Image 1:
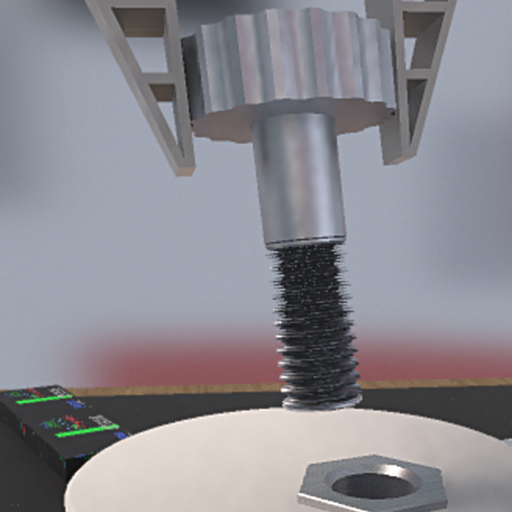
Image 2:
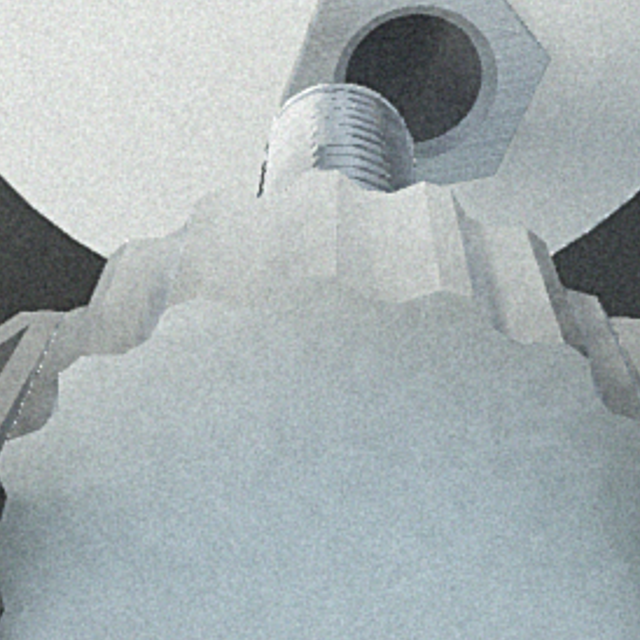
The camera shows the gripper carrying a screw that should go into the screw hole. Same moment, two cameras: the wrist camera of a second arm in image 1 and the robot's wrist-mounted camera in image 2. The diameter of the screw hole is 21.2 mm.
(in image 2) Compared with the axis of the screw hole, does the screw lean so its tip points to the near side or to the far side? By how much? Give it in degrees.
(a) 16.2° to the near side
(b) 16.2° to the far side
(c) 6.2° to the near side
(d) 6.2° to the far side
d
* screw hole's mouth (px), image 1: (373, 480)
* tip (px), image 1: (323, 404)
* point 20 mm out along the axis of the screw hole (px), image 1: (375, 404)
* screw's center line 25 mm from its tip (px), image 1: (312, 301)
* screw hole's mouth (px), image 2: (415, 85)
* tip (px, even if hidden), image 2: (339, 150)
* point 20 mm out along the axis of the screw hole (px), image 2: (438, 141)
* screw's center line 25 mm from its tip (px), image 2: (338, 229)
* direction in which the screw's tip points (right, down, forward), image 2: [0.00, -0.41, 0.91]
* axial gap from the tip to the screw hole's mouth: 21 mm
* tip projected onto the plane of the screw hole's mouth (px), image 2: (325, 90)
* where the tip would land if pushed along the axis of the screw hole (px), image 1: (322, 485)
